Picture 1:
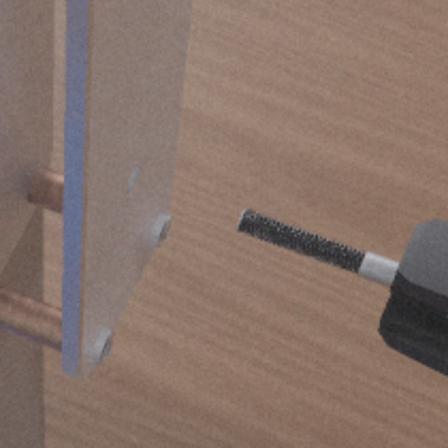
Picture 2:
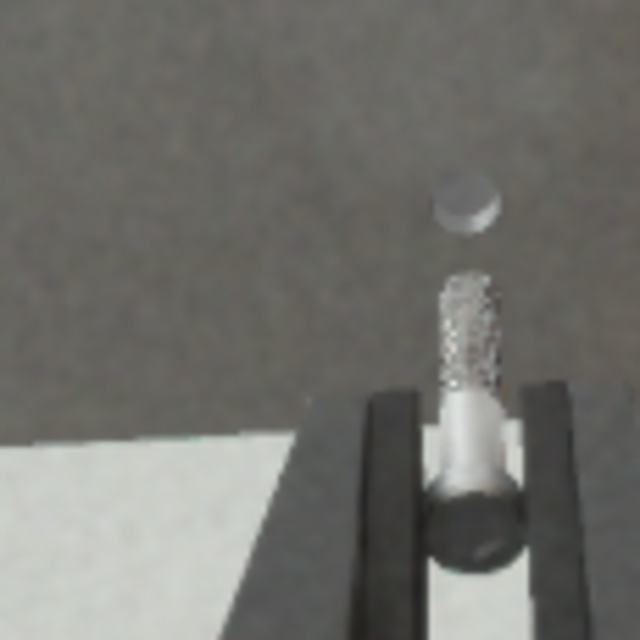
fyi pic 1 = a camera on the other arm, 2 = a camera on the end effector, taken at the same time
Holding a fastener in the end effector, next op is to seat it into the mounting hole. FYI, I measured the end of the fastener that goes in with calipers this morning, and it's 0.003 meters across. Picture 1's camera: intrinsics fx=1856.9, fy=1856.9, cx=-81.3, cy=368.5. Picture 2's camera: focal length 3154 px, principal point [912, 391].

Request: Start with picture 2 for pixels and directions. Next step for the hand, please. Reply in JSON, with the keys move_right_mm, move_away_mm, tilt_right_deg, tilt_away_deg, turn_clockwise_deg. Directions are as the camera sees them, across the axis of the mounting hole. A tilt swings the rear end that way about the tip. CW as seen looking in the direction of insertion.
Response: {"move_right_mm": -0.1, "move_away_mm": -0.1, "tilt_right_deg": 0, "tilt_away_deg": 0, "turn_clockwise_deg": 0}
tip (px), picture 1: [240, 219]
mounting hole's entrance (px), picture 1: [132, 179]
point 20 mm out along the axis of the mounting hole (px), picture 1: [303, 241]
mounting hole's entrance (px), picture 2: [464, 202]
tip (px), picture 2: [468, 297]
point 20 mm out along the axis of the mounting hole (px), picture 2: [468, 354]
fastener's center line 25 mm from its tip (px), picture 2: [474, 526]
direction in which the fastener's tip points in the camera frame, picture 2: [-0.14, -0.42, 0.90]
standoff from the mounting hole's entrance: 13 mm
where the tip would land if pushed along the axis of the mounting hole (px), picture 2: [466, 203]
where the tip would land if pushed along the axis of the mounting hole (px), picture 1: [131, 180]

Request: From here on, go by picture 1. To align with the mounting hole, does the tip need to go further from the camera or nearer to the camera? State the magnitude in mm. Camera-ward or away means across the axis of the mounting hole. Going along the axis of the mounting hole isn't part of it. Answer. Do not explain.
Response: 0 mm
